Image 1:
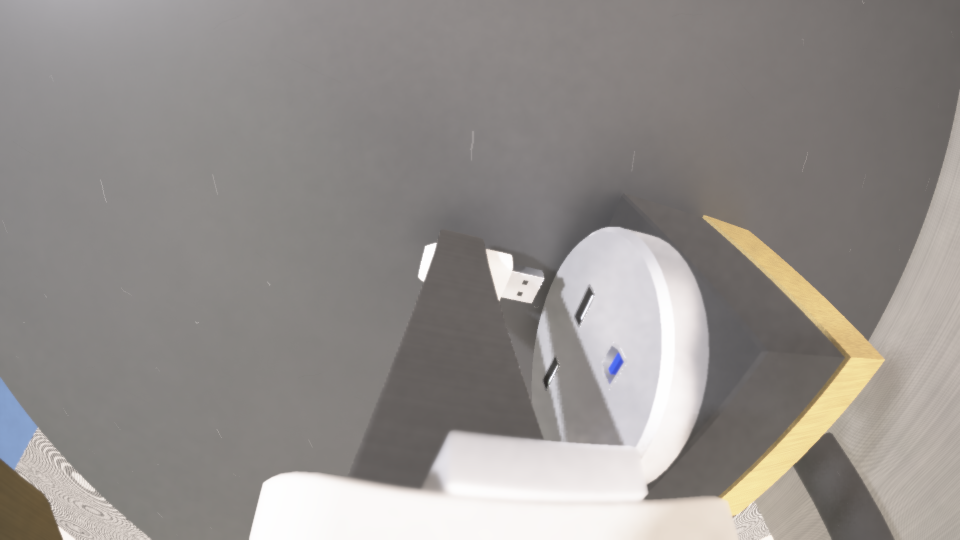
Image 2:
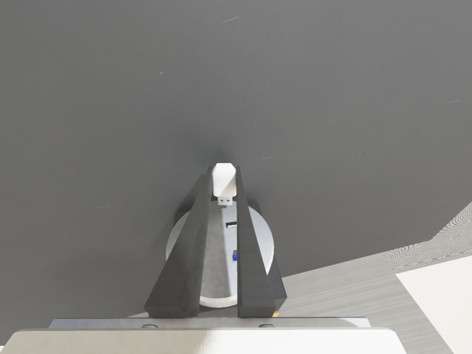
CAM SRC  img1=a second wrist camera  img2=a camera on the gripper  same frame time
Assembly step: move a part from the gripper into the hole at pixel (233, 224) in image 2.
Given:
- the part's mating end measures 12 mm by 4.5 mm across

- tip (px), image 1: (537, 287)
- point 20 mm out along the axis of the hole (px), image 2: (233, 210)
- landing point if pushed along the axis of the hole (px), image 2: (225, 211)
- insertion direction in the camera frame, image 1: [0.96, 0.17, 0.22]
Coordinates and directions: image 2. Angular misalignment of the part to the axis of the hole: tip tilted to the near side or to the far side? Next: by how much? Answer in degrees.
3.6 degrees to the near side
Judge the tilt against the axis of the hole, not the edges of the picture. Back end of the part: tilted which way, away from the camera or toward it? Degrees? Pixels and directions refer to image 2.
Away from the camera, 3.6°
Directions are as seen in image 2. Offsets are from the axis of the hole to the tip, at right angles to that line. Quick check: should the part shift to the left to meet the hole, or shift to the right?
It should shift to the right.
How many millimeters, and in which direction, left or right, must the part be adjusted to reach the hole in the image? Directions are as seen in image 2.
6 mm, right
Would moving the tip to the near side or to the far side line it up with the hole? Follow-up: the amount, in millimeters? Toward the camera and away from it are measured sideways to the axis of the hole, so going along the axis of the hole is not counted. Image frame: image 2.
14 mm to the near side
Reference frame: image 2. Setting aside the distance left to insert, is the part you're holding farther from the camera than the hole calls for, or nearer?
Farther
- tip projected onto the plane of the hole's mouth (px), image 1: (566, 292)
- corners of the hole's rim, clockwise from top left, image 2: (225, 222), (239, 221), (240, 225), (226, 227)
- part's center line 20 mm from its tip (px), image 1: (481, 275)
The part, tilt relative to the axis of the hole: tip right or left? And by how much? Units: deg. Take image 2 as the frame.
0.7 degrees left
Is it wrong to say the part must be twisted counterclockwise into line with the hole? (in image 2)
No
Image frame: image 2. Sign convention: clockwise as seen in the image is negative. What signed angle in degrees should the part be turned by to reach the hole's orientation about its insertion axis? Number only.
8.2
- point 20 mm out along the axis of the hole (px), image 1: (526, 297)
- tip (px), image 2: (225, 203)
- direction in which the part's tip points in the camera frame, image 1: [0.96, 0.21, 0.18]
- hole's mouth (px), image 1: (584, 306)
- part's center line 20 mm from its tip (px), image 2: (224, 186)
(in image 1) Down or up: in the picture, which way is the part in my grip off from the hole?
up
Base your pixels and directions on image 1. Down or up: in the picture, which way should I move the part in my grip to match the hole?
down
